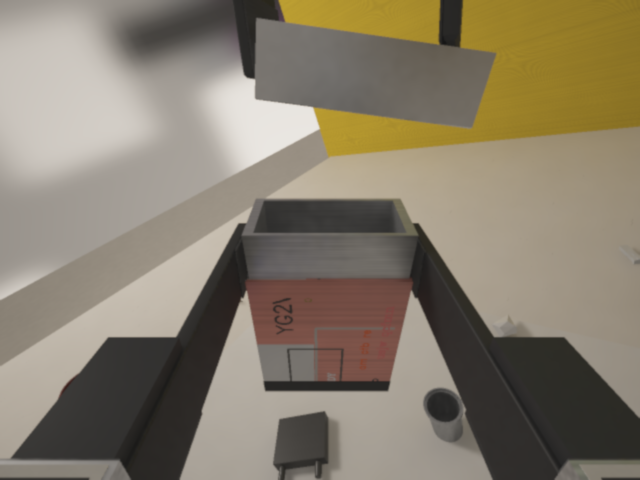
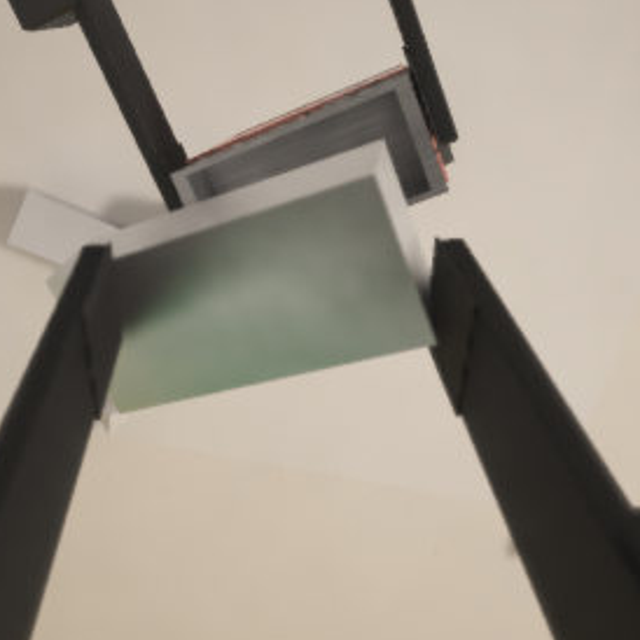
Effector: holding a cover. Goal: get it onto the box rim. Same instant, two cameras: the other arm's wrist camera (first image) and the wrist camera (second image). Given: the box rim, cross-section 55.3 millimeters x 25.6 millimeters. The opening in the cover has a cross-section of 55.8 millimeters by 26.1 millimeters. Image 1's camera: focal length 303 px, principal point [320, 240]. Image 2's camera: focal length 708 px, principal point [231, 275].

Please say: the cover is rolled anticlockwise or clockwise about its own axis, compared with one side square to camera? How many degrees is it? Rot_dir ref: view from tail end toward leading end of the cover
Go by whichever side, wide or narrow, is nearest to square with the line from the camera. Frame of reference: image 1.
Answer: 6° anticlockwise
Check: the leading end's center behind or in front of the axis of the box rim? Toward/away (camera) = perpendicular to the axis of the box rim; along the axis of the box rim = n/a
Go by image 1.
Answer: behind
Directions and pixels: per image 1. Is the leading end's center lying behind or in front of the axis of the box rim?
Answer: behind
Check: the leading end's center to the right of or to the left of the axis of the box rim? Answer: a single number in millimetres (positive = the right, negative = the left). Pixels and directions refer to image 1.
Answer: 8.3
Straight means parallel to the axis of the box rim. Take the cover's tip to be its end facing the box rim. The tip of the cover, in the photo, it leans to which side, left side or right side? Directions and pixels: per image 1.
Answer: left
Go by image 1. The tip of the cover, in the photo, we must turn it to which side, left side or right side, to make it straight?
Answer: right
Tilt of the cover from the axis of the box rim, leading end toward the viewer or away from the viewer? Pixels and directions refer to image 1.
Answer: toward
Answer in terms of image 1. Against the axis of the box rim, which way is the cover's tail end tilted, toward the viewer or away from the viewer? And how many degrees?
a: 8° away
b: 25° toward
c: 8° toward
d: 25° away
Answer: a
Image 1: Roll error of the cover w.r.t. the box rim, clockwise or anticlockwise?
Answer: clockwise
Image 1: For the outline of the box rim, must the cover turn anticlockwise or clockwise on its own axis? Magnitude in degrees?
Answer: 2° anticlockwise
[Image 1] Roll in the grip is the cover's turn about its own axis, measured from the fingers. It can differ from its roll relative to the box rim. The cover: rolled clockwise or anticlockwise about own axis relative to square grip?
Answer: anticlockwise
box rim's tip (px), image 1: [329, 215]
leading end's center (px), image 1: [359, 111]
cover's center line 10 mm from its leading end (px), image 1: [365, 73]
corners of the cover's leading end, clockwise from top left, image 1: [254, 99], [271, 97], [437, 119], [471, 128]
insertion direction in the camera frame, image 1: [0.00, 0.82, 0.57]
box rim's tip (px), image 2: [304, 182]
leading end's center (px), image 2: [254, 264]
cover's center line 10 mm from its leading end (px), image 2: [240, 289]
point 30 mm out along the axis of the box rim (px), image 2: [287, 210]
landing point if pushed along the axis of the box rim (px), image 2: [279, 224]
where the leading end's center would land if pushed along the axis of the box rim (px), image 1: [352, 206]
